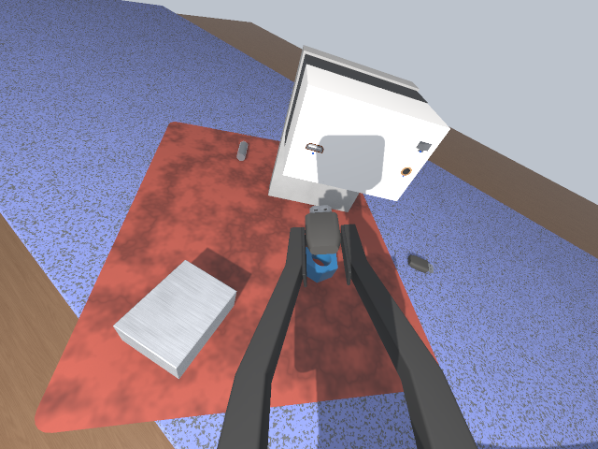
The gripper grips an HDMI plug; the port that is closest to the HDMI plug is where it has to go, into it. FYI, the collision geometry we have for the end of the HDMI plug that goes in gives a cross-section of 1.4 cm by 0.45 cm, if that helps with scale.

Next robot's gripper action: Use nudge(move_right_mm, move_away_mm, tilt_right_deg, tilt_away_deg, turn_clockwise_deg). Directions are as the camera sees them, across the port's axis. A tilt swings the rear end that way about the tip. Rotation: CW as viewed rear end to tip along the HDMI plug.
nudge(-0.1, 0.3, 0, 0, 20)
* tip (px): (320,207)
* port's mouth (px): (314,147)
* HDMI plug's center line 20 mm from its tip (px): (322,230)
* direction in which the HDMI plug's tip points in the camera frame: [0.00, -0.72, 0.69]
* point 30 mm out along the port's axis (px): (316,167)
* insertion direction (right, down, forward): [0.00, -0.72, 0.69]
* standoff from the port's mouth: 78.0 mm
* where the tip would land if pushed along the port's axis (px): (314,147)
